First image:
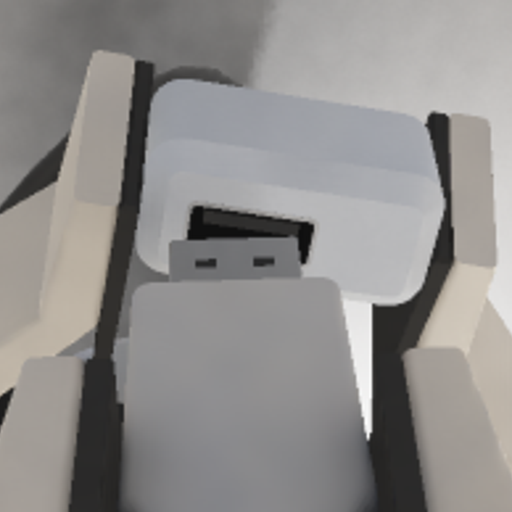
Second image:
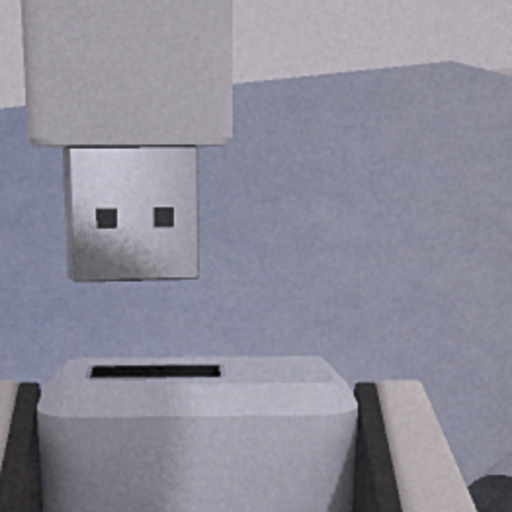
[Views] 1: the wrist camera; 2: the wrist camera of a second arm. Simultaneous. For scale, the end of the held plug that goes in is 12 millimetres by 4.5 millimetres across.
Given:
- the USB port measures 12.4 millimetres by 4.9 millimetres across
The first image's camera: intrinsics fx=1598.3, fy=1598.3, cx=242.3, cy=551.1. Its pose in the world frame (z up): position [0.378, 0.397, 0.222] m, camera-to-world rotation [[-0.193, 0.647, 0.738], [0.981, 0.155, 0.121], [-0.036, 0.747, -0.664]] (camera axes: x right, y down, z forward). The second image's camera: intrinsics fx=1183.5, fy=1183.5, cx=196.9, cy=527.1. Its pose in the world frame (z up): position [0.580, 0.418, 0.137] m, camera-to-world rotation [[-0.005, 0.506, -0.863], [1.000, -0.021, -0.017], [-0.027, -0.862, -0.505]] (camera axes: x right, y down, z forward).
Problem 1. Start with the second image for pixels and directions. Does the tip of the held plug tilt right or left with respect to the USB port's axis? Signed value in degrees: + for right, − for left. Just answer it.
0

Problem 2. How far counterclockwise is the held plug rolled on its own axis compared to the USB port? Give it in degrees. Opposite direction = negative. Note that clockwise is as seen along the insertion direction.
11

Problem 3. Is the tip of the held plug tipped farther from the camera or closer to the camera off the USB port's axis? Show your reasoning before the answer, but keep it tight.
If it were straight, the held plug would be seen about 80° from end-on
It's seen about 86° from end-on
Its rear end leans 86 - 80 = 6° farther from the camera, so its tip points closer to the camera
=> closer

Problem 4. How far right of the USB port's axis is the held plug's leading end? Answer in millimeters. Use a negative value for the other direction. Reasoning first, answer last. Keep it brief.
Tip at x=133, y=279, USB port at x=155, y=371
Gap along the axis ≈ 8.5 mm
Pushed straight in, it lands at x=135, y=367
Its miss has a component of 20.3 px left
Scale that way ≈ 10.39 px/mm
Offset = 20.3 / 10.39 = 2.0 mm
=> -2.0

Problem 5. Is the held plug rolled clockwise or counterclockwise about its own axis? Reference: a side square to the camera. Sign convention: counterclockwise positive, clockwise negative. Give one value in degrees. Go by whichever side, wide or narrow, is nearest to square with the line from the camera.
9

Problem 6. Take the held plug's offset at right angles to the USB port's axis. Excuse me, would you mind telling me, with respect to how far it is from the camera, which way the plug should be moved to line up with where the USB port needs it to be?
Nearer the camera

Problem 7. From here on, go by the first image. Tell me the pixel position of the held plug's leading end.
x=233, y=259

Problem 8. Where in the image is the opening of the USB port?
x=249, y=235

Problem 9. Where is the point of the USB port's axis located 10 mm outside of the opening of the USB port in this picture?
x=251, y=287

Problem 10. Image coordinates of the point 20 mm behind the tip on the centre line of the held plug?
x=239, y=357

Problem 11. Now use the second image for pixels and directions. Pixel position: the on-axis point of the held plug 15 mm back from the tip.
x=128, y=111

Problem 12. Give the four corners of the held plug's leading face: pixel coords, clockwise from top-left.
x=67, y=279, x=190, y=276, x=200, y=279, x=72, y=282

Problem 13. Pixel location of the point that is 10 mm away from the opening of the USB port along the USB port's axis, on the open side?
x=153, y=266

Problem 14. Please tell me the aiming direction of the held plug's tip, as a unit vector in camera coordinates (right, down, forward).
[0.01, 0.96, 0.27]

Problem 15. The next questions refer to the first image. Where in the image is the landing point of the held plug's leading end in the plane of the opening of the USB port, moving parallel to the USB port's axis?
x=233, y=216
